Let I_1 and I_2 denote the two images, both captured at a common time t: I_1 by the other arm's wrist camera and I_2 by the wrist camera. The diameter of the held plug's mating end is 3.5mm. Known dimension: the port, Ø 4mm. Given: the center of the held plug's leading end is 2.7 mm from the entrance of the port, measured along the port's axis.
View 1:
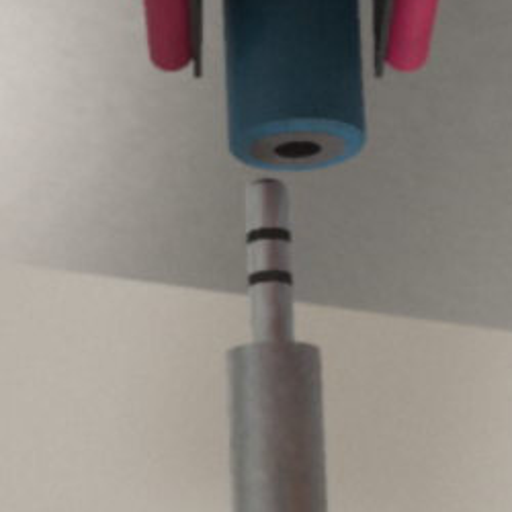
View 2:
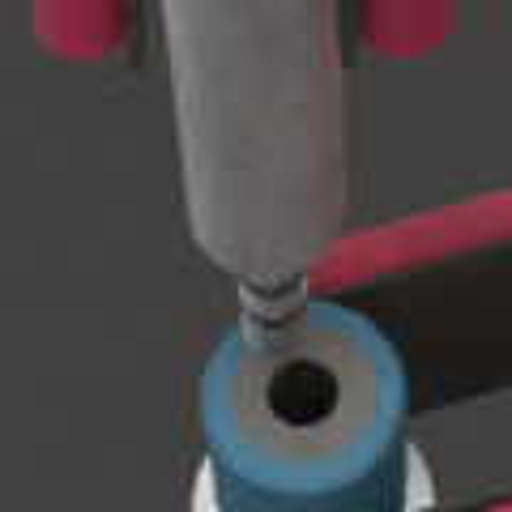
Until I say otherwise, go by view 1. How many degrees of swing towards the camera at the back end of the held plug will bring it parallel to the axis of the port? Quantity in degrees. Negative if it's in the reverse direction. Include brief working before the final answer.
If it were straight, the held plug would be seen about 71° from end-on
It's seen about 70° from end-on
Its back end leans 71 - 70 = 1° towards the camera, so its tip points away from the camera
So: -1

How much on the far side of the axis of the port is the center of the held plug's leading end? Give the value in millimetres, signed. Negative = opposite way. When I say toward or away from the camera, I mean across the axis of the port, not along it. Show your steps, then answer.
View 1: tip at (266, 183), port at (297, 149)
View 2: tip at (276, 333), port at (302, 393)
Let g be the gap along the axis, d the offset away from view 1's camera, and s the offset to the right in view 1
s ≈ -2.6 mm
In view 1 it looks 2.6 mm out along the axis: 0.94 g + 0.34 d = 2.6
In view 2 it looks -1.1 mm across the axis (right is positive): -0.94 d + 0.34 s = -1.1
Solving: g = 2.7 mm, d = 0.2 mm
So: 0.2

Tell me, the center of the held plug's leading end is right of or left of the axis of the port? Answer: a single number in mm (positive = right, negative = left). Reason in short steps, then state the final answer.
Tip at (266, 183), port at (297, 149)
Gap along the axis ≈ 2.7 mm
Pushed straight in, it lands at (265, 151)
Its miss has a component of 32.3 px left
Scale that way ≈ 12.3 px/mm
Offset = 32.3 / 12.3 = 2.6 mm
So: -2.6
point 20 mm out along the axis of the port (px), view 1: (308, 391)
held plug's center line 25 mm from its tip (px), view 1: (278, 488)
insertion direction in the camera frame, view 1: [-0.04, -0.99, 0.09]
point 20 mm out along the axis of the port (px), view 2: (287, 219)
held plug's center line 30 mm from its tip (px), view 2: (254, 29)
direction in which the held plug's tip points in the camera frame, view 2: [0.07, 0.22, 0.97]
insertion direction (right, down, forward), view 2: [0.08, 0.21, 0.97]
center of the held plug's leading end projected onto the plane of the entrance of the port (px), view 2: (278, 354)
